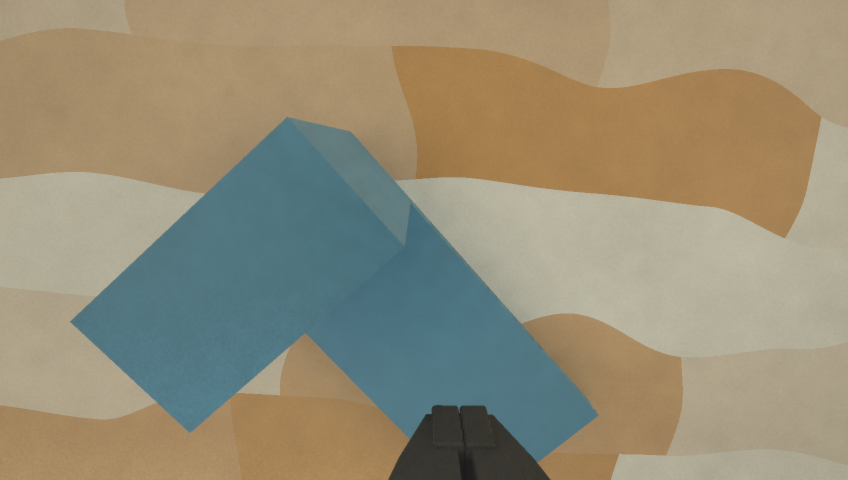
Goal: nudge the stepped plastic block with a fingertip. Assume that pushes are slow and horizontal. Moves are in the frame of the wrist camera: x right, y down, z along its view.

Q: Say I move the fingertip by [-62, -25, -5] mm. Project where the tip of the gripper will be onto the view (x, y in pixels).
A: [175, 340]

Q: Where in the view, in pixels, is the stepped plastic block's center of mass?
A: [351, 287]

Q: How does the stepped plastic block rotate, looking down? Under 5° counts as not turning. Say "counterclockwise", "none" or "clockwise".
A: clockwise
